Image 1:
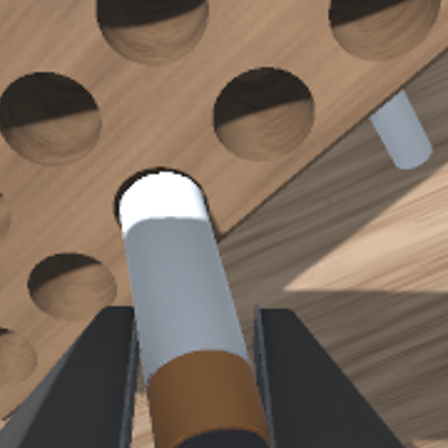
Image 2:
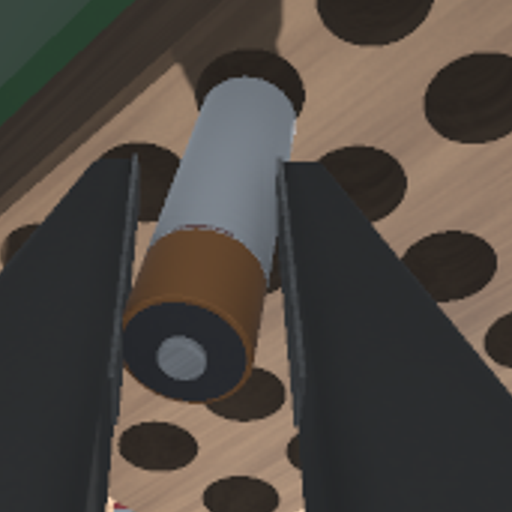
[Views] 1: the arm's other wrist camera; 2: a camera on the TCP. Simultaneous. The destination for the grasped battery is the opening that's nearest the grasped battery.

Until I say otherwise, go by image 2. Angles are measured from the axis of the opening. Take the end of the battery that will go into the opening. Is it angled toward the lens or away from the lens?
Away from the lens

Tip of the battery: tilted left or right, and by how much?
Right by 7.6°

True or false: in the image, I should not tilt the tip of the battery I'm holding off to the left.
False

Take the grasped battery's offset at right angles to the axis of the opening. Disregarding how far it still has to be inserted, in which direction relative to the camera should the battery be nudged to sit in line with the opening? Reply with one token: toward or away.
toward
